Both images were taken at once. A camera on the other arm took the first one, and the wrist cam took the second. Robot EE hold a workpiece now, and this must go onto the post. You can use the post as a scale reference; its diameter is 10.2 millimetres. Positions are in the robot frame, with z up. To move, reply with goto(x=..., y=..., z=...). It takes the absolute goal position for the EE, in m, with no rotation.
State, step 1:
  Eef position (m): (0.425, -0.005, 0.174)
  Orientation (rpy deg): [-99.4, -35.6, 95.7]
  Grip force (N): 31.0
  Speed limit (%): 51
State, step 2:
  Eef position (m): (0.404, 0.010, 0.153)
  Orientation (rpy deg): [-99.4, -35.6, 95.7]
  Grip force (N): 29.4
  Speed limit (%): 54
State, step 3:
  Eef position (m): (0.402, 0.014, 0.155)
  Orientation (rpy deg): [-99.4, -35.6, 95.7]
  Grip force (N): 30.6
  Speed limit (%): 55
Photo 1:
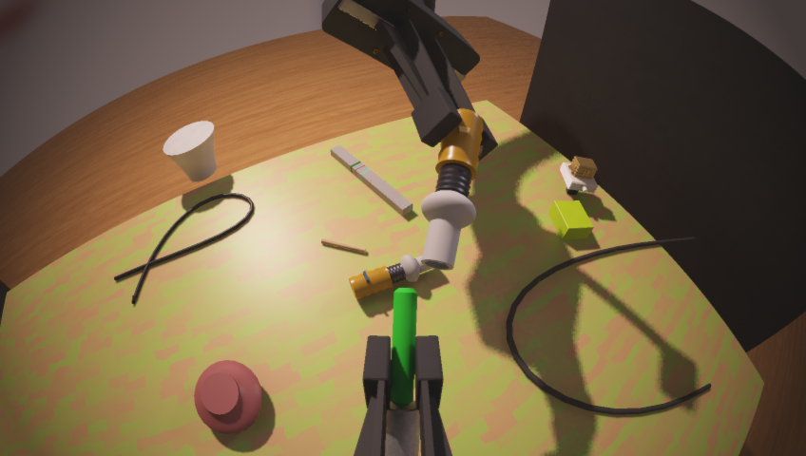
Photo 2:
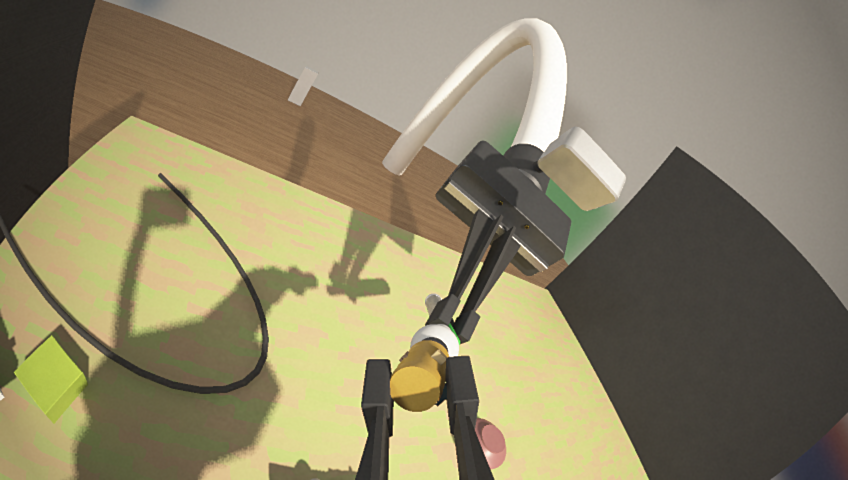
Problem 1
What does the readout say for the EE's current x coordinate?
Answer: 0.402
